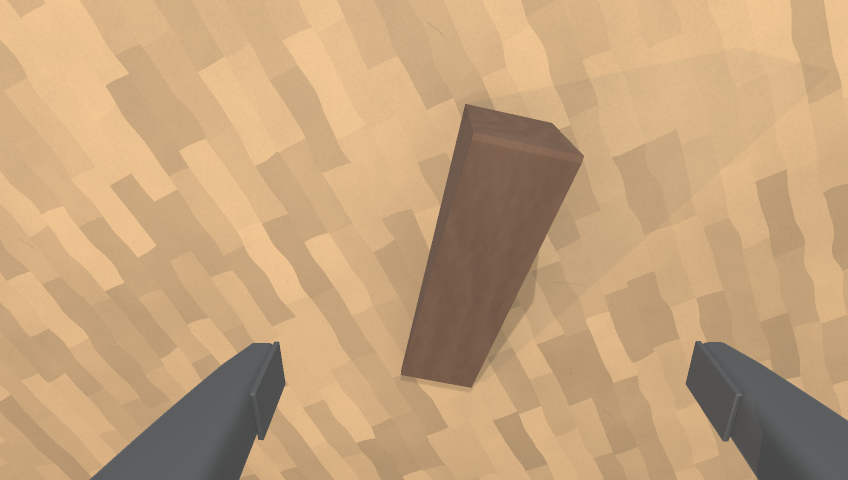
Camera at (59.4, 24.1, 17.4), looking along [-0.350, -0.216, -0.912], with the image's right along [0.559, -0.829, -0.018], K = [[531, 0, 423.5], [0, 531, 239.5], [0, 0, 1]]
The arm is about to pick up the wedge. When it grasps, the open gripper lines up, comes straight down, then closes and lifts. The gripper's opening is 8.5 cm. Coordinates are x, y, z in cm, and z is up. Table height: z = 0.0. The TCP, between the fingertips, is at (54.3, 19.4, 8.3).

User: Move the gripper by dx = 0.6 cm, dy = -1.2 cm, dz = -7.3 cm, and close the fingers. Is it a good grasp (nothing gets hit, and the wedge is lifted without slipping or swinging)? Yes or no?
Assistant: Yes

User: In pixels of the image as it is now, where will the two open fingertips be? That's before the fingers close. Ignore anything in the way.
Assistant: (379, 233) and (633, 231)

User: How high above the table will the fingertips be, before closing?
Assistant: 1.1 cm

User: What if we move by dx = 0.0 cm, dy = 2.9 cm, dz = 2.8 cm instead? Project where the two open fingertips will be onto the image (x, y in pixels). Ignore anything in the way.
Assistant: (61, 387) and (629, 387)

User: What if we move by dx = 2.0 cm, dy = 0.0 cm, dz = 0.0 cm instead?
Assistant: (330, 293) and (767, 291)

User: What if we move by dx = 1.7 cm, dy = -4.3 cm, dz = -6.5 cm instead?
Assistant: (475, 265) and (736, 264)
